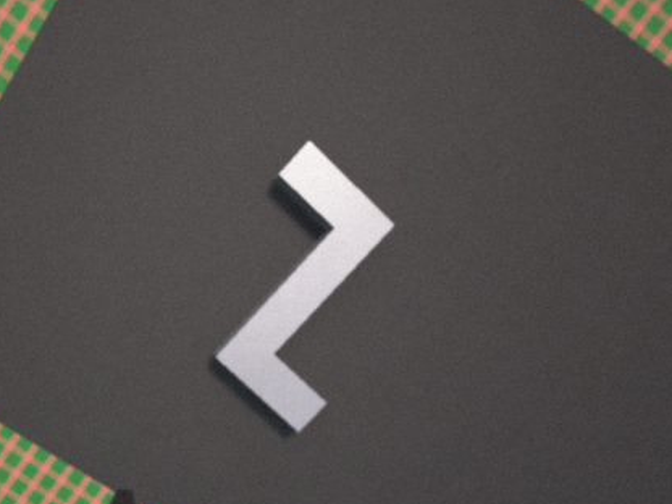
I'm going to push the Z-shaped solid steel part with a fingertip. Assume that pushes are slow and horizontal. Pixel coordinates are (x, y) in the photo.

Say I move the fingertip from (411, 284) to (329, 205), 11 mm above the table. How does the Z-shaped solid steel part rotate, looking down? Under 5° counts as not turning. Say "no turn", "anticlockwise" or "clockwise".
anticlockwise
